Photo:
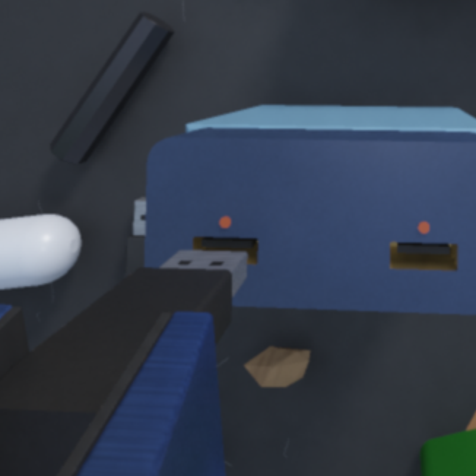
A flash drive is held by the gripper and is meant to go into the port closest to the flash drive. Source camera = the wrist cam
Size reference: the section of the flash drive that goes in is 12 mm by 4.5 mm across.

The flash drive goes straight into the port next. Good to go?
Yes. It's lined up and straight, so push it straight in.
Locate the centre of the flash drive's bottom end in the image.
(213, 263)
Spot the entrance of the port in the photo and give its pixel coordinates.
(225, 250)
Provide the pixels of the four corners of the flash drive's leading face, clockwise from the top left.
(179, 249), (247, 251), (247, 278), (178, 276)
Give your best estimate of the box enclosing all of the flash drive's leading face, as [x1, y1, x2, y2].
[178, 249, 247, 278]
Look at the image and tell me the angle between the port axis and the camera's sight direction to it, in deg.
26 degrees
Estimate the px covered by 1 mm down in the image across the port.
5.5
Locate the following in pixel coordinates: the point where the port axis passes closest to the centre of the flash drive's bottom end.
(213, 263)
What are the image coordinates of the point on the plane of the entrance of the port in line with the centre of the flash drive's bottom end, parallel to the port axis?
(225, 251)
